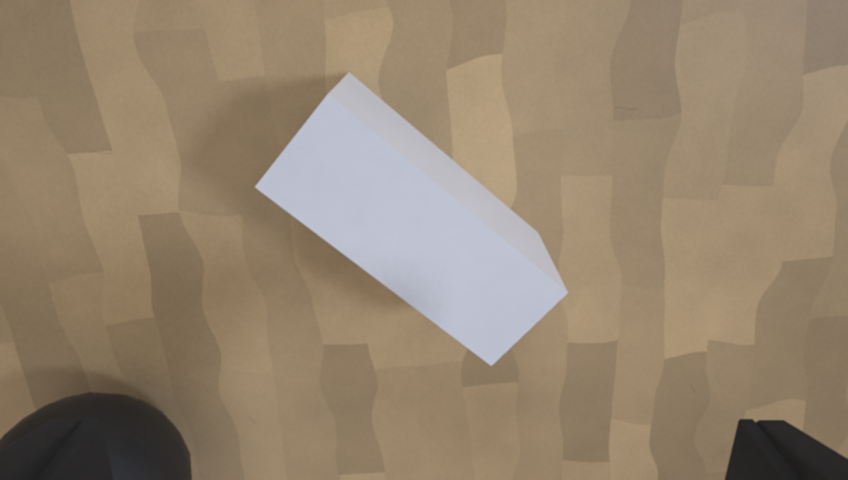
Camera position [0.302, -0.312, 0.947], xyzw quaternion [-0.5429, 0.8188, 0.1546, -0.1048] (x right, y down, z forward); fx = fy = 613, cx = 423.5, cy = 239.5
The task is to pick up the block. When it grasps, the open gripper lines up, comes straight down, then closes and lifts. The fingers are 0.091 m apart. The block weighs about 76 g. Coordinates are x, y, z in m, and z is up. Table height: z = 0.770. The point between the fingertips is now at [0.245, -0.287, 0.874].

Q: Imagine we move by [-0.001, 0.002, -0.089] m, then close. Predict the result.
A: It's held firmly, and lifts cleanly.

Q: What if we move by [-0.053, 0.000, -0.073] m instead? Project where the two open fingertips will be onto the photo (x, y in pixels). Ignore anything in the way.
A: [334, 413] and [651, 414]
